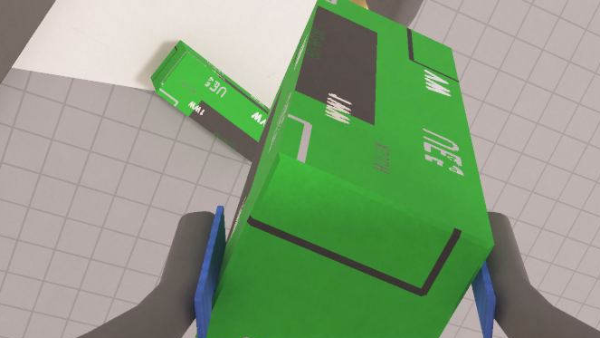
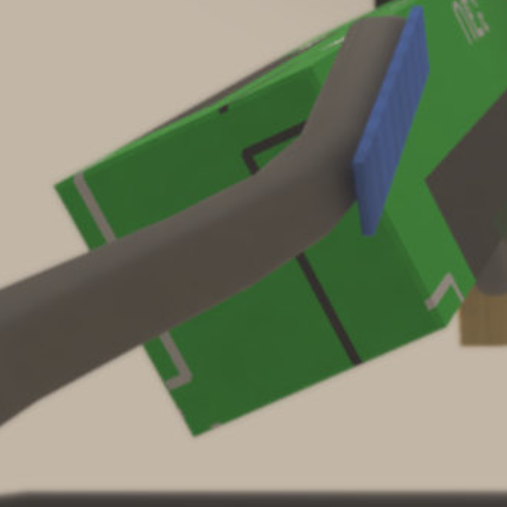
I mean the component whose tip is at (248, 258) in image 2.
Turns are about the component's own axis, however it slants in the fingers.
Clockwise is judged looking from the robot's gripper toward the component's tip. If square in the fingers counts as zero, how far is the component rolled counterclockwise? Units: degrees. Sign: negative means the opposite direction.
-24
